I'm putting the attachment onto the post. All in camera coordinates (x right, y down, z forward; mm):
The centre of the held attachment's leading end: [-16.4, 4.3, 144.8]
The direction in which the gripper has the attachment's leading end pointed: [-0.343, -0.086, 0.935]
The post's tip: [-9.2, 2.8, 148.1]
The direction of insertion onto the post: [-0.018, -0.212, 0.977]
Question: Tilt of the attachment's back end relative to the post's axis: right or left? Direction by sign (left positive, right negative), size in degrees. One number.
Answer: -19

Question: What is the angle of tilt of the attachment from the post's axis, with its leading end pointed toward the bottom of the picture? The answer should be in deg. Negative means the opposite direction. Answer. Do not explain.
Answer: 7

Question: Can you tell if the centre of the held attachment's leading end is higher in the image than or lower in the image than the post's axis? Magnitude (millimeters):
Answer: Lower, 0.8 mm

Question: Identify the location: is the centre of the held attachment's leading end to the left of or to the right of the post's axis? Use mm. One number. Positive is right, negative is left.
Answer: -7.3
